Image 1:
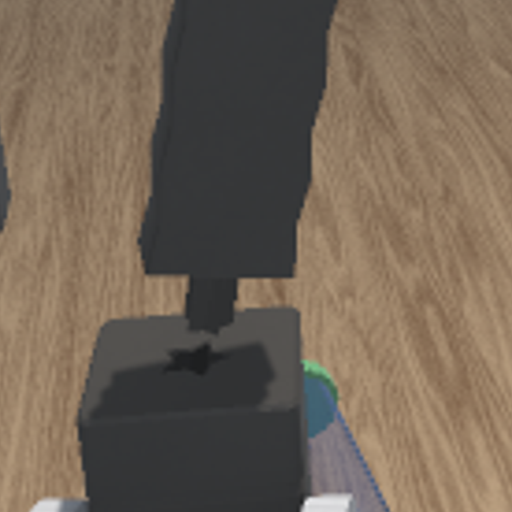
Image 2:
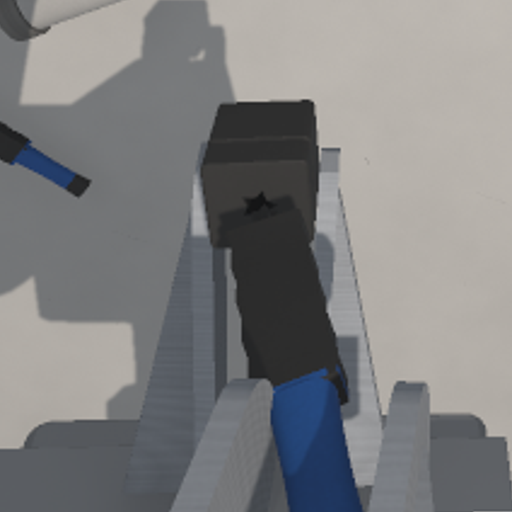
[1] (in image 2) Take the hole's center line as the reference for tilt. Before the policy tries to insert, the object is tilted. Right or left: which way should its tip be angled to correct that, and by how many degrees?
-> Right, 12 degrees
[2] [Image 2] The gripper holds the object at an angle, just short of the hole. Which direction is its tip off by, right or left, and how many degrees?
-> Left, 12 degrees
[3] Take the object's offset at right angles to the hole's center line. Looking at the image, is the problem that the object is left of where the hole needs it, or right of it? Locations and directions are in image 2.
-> It's right of it.
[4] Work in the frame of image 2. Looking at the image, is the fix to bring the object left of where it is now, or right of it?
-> The fix is to bring it left.
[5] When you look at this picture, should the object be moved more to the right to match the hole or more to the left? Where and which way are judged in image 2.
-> left
